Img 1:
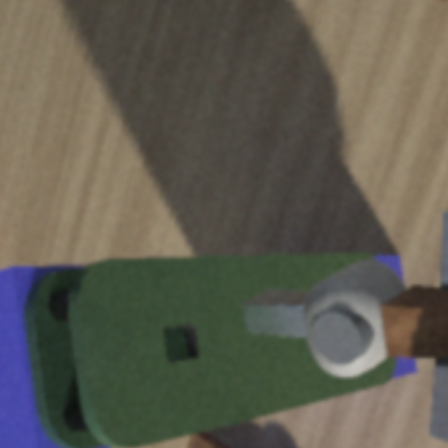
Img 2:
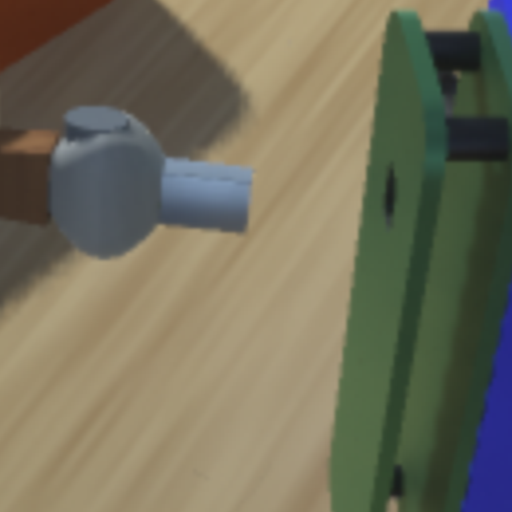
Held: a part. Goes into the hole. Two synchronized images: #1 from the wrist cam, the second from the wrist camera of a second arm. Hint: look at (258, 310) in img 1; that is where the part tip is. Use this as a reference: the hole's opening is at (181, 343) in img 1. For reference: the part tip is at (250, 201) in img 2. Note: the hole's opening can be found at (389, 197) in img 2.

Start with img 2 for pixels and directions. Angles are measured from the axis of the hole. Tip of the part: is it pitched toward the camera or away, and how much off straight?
Toward, 8°
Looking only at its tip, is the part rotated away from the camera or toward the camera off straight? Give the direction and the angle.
Toward the camera, 8°
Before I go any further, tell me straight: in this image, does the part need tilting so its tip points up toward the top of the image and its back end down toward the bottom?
Yes
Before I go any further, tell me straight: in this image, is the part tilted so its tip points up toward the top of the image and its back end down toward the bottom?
No
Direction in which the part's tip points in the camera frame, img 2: [0.99, 0.11, 0.04]
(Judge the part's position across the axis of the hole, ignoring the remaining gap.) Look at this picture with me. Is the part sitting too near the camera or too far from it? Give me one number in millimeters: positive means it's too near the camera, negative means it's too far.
+3.7 mm
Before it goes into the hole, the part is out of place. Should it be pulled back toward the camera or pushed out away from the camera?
Pushed out
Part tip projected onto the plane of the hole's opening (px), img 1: (169, 324)
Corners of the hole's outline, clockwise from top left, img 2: (389, 159), (396, 187), (389, 234), (383, 207)
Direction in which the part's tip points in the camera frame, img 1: [-0.83, -0.02, 0.55]
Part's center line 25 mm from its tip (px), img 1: (416, 321)
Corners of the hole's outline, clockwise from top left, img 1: (163, 328), (194, 324), (199, 357), (168, 361)
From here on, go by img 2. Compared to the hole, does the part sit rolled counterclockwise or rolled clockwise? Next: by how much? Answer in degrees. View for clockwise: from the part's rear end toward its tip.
Counterclockwise, 15°
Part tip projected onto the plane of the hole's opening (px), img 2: (395, 199)
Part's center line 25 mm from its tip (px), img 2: (33, 176)
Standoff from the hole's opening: 17.2 mm
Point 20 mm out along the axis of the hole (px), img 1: (286, 327)
